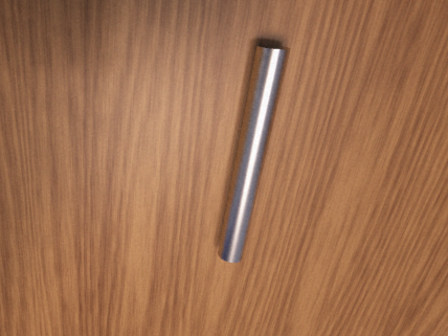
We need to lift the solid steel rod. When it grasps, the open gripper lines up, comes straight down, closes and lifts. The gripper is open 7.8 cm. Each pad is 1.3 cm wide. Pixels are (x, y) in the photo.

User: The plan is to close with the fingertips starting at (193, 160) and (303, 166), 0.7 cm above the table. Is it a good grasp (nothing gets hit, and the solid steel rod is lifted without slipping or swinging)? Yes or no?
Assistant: Yes
